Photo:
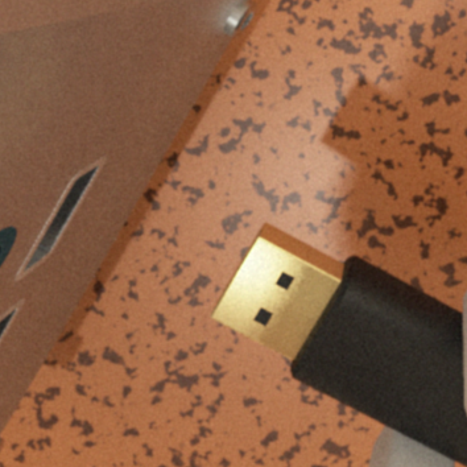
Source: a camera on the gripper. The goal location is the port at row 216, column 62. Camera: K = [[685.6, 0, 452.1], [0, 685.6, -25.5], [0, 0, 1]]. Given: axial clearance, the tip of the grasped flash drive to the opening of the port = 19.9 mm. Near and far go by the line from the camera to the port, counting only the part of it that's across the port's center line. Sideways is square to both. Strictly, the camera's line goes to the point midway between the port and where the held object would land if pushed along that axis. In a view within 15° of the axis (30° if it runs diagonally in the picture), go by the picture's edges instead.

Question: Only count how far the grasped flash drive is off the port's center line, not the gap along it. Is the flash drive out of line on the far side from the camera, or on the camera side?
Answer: On the far side from the camera, 6.6 mm.

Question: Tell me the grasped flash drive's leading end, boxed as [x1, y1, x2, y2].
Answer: [208, 220, 265, 318]

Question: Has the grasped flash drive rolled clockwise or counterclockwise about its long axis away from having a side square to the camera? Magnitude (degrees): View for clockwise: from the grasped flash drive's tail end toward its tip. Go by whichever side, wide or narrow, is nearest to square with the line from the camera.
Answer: Counterclockwise, 30°

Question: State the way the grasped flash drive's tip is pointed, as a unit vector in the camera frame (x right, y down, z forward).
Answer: [-0.86, -0.51, -0.10]

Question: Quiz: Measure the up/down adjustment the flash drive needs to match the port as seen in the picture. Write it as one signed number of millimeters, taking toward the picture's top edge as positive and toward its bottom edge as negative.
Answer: -4.8 mm

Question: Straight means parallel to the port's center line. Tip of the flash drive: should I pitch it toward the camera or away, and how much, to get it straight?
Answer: Away, 4°

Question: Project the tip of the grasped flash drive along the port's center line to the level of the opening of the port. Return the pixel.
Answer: (102, 187)

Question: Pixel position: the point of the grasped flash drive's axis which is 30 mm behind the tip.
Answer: (440, 375)

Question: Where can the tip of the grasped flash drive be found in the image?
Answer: (237, 268)

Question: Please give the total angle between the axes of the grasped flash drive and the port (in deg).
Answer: 5°
